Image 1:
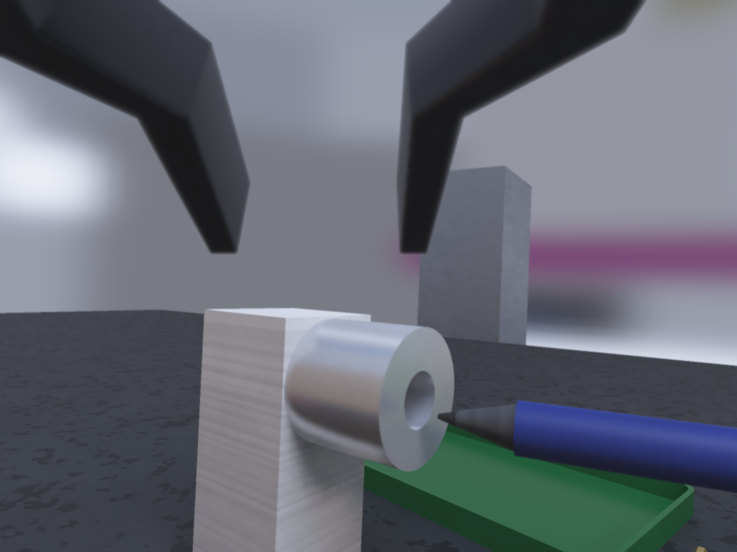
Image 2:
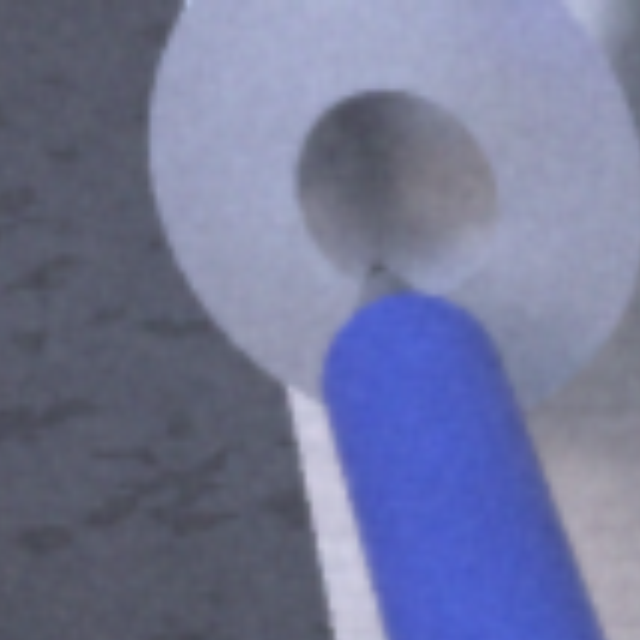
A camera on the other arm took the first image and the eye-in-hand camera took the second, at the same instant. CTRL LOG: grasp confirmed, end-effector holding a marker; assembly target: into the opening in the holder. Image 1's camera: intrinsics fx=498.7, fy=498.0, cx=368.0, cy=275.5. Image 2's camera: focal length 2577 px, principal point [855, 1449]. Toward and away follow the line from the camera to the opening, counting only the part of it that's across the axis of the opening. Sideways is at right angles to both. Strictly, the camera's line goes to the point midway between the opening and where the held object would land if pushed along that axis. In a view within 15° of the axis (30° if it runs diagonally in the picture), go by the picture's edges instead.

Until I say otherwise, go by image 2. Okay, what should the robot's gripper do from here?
Swing the marker's rear end 14° to the left and 6° further from the camera, pivoting on its leading end. Move the marker 3.7 mm nearer to the camera. Then slide it straight in.
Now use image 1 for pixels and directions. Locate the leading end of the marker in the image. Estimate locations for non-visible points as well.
[438, 416]
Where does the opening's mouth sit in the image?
[420, 400]
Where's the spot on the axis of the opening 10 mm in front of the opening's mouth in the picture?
[448, 405]
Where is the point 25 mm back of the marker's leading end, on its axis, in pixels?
[524, 428]
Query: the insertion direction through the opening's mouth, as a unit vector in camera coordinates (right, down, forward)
[-0.79, -0.02, 0.61]
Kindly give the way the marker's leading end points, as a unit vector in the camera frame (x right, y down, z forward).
[-0.93, -0.04, 0.38]
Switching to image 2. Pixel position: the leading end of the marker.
[377, 271]
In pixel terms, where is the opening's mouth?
[397, 197]
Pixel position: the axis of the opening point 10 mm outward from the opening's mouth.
[383, 245]
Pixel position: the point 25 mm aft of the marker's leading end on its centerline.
[417, 398]
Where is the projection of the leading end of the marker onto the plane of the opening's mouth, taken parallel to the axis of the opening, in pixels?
[388, 236]
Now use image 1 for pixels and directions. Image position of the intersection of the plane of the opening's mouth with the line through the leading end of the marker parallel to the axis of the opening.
[417, 411]
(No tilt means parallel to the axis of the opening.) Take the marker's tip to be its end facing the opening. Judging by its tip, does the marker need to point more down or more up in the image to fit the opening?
up
